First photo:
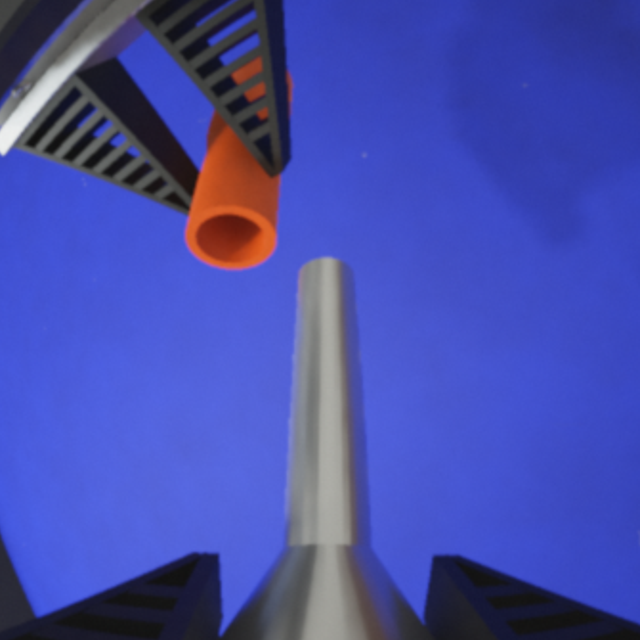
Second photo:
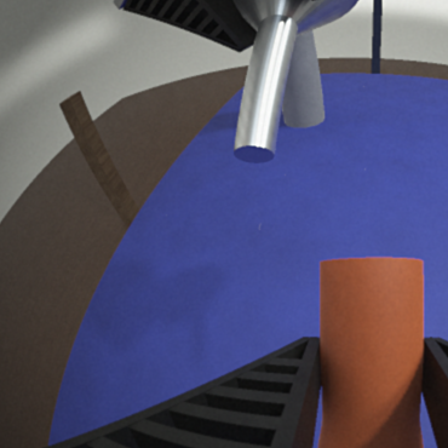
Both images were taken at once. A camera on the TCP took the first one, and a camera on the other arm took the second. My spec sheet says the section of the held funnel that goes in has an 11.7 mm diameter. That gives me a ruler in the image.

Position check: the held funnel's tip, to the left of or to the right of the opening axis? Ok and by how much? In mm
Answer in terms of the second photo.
25.5 mm left
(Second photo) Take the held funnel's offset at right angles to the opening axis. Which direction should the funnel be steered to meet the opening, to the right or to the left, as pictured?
It should be steered to the right.
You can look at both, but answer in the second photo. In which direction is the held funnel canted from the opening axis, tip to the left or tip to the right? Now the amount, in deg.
1 degree left
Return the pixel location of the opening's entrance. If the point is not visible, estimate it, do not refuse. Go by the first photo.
(230,239)
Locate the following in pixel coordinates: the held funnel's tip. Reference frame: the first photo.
(326,275)
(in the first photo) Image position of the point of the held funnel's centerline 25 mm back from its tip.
(327,413)
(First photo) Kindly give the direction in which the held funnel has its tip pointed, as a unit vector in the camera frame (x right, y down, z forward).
[0.01, -0.94, 0.35]
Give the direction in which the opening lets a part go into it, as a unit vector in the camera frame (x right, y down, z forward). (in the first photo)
[0.01, -0.93, 0.37]
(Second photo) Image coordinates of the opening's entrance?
(371,262)
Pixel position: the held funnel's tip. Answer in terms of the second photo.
(253,154)
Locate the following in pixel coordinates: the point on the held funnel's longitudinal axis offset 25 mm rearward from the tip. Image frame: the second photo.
(267,72)
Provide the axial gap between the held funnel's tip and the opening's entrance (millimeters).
24.0
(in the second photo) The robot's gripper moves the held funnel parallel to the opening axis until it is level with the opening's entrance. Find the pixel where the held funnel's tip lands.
(246,262)
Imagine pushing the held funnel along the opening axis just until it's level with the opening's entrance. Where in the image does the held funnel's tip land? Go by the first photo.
(324,187)
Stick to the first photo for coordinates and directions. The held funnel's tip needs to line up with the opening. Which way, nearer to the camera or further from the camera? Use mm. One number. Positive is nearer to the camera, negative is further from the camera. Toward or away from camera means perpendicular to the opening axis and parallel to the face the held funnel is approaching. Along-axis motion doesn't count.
-17.2
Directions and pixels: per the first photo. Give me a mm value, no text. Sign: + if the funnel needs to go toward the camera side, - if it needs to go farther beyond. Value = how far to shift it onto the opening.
-17.2
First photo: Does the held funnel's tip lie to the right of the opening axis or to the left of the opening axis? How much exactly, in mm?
19.0 mm right
